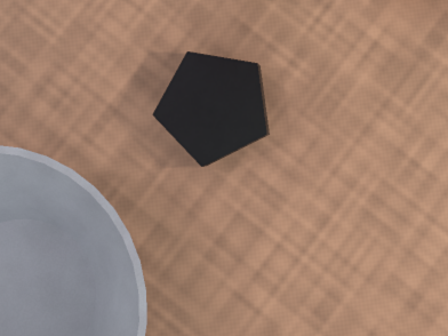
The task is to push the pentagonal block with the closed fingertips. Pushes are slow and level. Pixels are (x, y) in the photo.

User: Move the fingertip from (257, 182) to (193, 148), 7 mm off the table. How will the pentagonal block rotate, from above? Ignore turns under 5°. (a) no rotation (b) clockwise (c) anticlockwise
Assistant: b
